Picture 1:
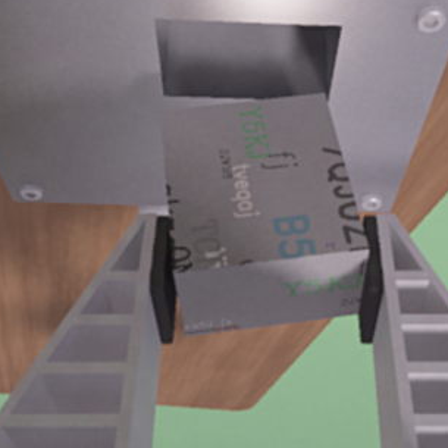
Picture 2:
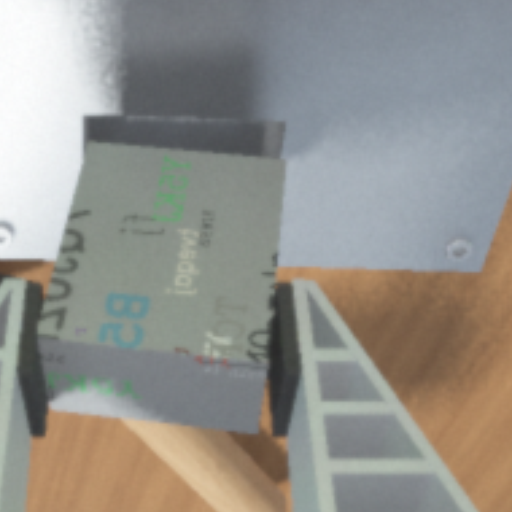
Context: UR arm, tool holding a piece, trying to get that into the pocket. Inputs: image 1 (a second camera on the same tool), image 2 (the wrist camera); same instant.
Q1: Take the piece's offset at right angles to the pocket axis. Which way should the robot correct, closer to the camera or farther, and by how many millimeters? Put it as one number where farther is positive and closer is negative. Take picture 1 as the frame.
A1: -5.2 mm

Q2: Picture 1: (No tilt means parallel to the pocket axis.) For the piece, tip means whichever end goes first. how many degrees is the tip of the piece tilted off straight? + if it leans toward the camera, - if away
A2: -11°

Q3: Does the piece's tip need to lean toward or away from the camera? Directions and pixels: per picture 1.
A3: It needs to lean toward the camera.

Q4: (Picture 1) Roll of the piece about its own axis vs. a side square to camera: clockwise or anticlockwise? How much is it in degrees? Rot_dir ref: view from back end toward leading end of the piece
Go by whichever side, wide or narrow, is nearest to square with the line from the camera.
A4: 5° clockwise

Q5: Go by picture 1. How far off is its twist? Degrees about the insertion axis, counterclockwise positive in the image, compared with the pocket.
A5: +3

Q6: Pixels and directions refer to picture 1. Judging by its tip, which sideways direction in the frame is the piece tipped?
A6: Left

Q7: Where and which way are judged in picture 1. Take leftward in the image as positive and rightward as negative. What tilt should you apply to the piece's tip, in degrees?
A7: -8°
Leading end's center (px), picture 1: (244, 138)
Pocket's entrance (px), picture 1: (247, 63)
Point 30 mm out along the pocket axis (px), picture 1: (243, 209)
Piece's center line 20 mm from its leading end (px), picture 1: (260, 225)
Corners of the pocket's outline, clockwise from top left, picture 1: (154, 18), (342, 25), (328, 102), (163, 96)
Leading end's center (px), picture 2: (185, 193)
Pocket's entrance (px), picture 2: (180, 173)
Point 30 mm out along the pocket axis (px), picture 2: (185, 299)
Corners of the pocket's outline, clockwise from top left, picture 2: (81, 113), (286, 121), (269, 228), (83, 222)
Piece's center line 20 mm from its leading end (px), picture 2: (167, 301)
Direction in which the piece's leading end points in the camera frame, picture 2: [0.14, -0.81, 0.58]
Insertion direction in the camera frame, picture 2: [-0.01, -0.69, 0.73]
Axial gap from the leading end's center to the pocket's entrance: 12.6 mm
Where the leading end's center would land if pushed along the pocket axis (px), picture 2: (183, 145)
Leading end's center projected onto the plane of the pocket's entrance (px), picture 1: (246, 82)

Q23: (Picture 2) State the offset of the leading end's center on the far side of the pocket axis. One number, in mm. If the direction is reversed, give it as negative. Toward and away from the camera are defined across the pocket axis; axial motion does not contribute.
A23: -5.2

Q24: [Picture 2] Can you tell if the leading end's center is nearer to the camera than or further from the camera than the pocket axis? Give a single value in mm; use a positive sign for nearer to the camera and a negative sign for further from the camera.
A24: +5.2
